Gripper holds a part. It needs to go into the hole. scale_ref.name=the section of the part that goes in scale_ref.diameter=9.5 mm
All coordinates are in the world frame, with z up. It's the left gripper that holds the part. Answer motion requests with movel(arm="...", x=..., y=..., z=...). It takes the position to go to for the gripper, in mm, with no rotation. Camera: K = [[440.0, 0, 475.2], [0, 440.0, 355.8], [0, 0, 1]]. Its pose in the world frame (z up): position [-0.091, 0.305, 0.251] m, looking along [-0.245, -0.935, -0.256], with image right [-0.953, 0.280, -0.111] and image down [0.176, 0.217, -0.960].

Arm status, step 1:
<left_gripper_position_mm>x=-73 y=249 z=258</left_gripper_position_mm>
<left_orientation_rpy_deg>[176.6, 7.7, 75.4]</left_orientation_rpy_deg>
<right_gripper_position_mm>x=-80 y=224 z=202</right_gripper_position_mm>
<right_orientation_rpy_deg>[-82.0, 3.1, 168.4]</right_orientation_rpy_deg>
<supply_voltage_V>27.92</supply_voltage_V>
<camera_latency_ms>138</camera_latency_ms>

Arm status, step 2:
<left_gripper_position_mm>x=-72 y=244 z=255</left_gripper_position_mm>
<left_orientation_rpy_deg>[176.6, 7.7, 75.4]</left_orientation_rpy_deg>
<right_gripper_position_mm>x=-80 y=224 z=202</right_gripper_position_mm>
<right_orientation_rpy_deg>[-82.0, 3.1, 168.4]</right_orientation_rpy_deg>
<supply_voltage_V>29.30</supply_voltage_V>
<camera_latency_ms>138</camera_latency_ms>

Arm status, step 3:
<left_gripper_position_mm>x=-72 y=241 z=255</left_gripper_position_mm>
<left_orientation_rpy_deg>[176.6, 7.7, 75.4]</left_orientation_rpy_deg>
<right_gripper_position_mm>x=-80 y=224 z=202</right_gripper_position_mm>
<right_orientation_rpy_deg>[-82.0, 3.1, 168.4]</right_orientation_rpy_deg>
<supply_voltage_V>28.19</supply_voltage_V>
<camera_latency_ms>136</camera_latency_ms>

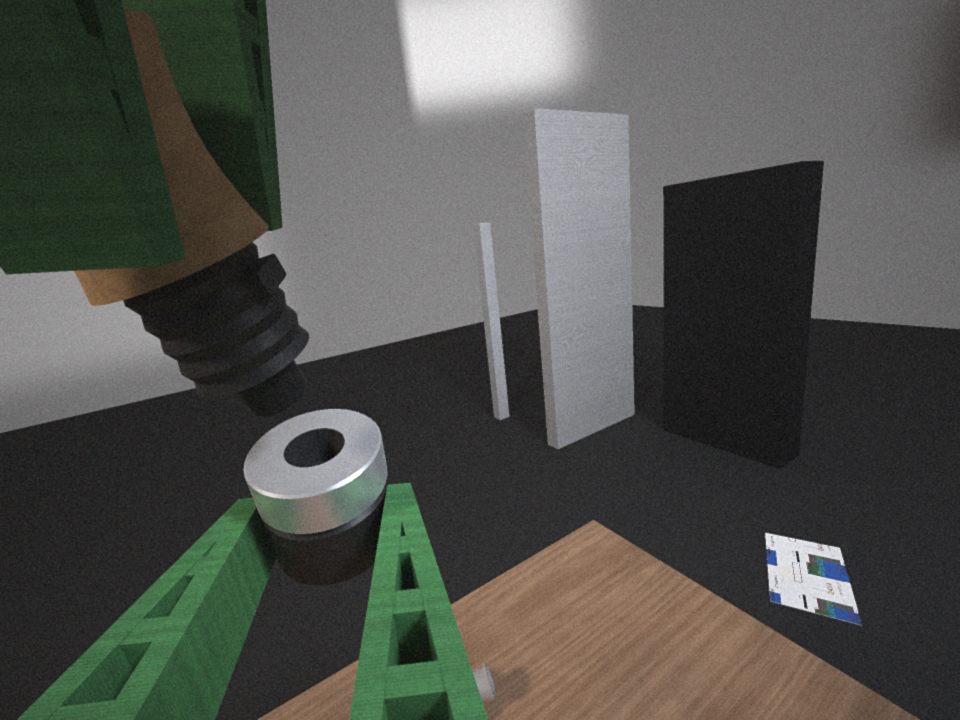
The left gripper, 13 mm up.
movel(arm="left", x=-72, y=241, z=268)
